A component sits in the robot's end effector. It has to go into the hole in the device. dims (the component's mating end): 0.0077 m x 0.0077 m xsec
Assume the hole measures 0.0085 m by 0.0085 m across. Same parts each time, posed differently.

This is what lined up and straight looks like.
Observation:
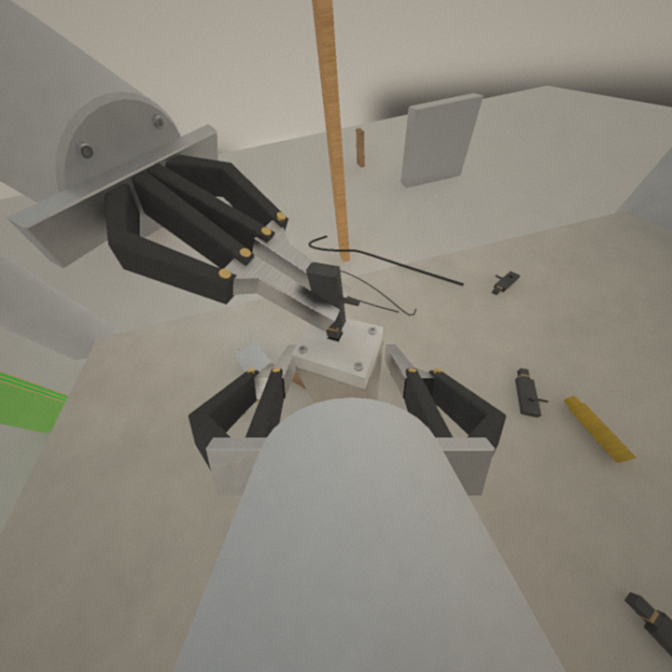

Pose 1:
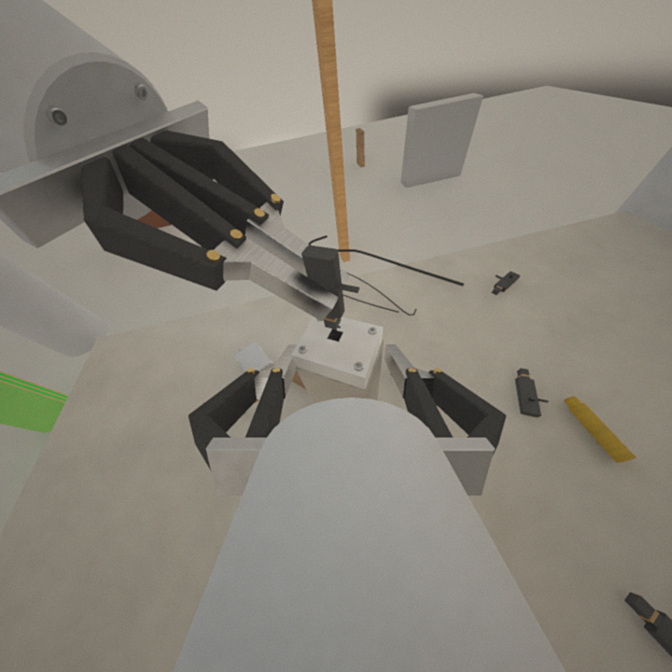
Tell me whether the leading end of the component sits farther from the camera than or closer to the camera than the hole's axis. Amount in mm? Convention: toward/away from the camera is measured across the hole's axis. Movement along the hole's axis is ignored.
0.0 mm

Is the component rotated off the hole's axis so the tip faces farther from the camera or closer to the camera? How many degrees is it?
0 degrees

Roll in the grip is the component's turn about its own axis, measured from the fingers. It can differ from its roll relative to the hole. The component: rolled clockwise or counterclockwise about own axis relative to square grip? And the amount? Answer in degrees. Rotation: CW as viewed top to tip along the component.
0 degrees

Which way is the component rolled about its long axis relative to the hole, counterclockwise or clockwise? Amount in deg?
0 degrees
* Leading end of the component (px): [333, 324]
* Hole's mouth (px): [335, 335]
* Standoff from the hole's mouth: 11.8 mm

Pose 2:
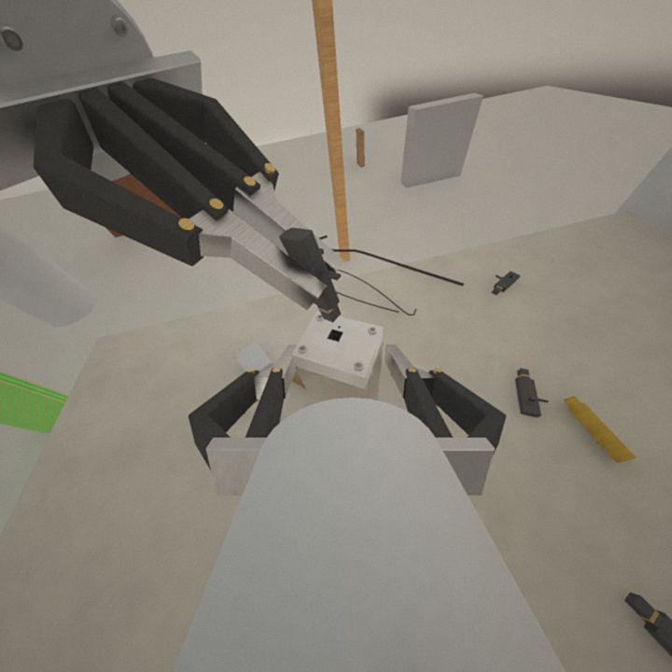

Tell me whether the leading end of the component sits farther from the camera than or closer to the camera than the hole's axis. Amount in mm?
Closer, 2.5 mm

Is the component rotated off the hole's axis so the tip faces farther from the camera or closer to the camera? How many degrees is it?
Closer, 6 degrees

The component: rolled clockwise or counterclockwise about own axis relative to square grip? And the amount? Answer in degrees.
Clockwise, 14 degrees

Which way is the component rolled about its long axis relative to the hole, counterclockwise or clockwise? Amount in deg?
Clockwise, 17 degrees
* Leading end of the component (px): [332, 316]
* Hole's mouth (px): [335, 335]
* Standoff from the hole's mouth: 21.6 mm

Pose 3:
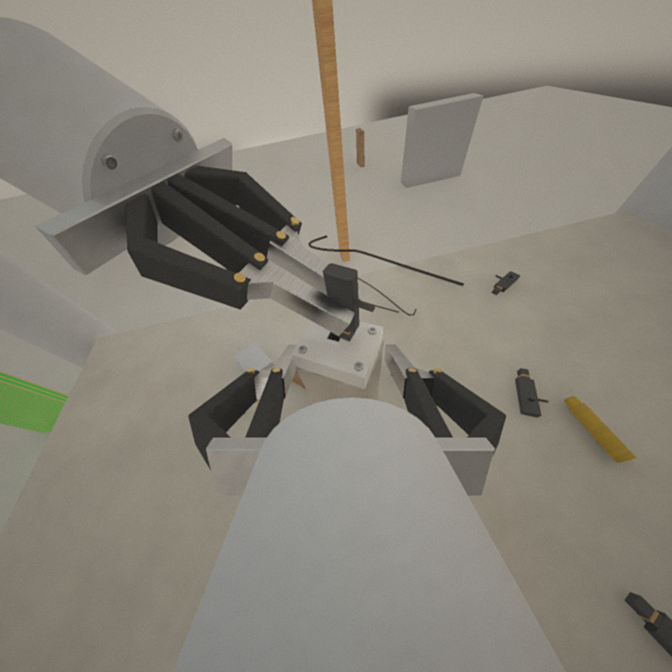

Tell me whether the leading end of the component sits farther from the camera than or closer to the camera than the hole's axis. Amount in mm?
Closer, 3.5 mm

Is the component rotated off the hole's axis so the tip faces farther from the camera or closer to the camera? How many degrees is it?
0 degrees

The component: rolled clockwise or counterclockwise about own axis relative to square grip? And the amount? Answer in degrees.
Clockwise, 7 degrees

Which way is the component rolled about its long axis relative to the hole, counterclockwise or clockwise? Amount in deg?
Clockwise, 7 degrees
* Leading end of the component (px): [347, 335]
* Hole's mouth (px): [335, 335]
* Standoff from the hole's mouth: 2.7 mm
